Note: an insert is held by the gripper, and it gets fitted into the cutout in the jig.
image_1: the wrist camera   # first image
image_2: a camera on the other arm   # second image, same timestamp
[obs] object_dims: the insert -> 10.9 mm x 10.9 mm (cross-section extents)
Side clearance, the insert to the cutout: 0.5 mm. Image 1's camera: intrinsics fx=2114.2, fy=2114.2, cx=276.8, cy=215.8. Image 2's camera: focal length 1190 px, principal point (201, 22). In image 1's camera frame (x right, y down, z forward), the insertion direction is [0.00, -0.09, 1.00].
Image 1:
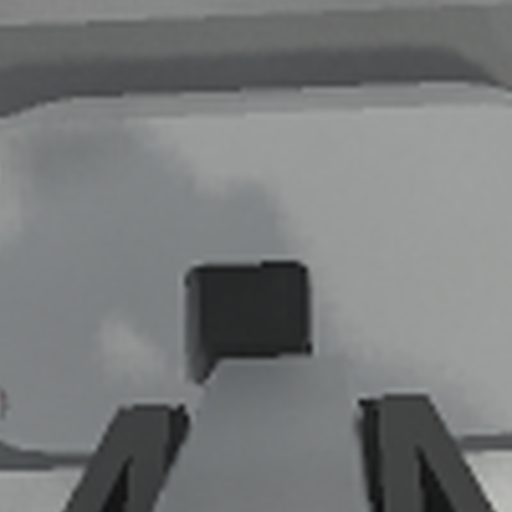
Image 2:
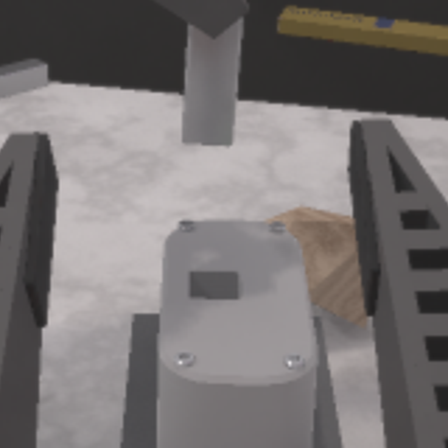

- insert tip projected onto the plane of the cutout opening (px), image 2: (202, 292)
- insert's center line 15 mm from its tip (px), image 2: (211, 70)
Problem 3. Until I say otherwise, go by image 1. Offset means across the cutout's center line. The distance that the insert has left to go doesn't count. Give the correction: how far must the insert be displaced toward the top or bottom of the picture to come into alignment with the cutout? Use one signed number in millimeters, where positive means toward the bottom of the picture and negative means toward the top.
-2 mm
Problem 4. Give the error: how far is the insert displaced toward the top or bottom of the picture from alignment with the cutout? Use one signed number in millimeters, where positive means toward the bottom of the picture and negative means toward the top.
+2 mm
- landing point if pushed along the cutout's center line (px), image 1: (286, 349)
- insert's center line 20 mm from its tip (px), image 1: (280, 468)
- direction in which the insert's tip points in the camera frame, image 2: [-0.07, 0.95, 0.31]
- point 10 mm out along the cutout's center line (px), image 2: (215, 245)
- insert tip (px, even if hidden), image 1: (285, 425)
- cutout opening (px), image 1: (248, 324)
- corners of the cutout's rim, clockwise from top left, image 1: (184, 266), (307, 260), (312, 382), (190, 387)
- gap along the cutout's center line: 0.039 m
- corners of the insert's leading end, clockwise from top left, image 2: (184, 125), (229, 127), (230, 146), (183, 143)
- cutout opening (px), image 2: (214, 284)
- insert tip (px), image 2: (206, 135)
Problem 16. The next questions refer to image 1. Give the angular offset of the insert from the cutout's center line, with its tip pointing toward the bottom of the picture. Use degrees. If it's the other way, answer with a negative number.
2.5
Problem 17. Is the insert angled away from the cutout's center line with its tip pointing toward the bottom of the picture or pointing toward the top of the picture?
down
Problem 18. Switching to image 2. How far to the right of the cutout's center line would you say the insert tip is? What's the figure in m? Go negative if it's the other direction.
-0.003
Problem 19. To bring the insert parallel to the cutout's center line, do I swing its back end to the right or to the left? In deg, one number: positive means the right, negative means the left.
-2.5
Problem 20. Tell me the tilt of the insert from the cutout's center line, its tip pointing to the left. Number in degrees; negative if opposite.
2.5
